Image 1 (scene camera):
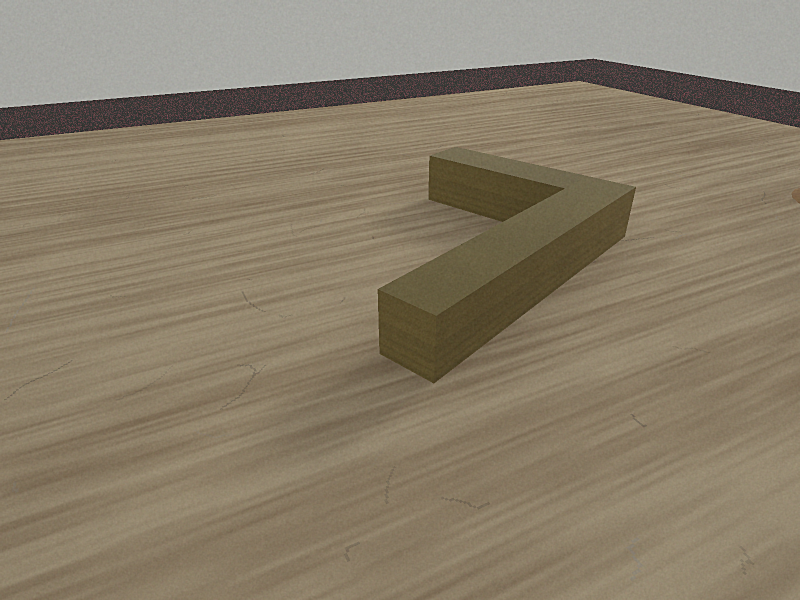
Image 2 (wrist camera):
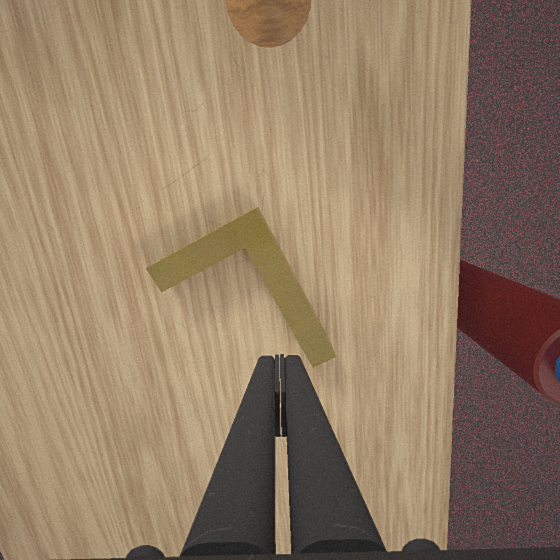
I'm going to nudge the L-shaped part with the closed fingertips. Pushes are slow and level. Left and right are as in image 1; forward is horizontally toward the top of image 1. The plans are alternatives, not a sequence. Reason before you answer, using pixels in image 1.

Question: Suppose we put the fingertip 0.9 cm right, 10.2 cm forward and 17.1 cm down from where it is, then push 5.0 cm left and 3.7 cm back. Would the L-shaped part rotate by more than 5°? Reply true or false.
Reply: Center of mass: (517, 228)
Path: (532, 173) to (450, 196)
Looking along the push, its line passes 5.5 cm right of the center of mass.
Pushing on the right turns it counterclockwise.
Answer: true

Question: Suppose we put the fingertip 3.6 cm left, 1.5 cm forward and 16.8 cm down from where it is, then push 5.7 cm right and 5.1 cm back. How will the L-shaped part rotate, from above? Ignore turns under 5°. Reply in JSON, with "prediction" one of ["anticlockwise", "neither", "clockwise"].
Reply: Center of mass: (517, 228)
Path: (472, 230) to (648, 287)
Looking along the push, its line passes 1.2 cm right of the center of mass.
Pushing on the right turns it counterclockwise.
Answer: {"prediction": "anticlockwise"}
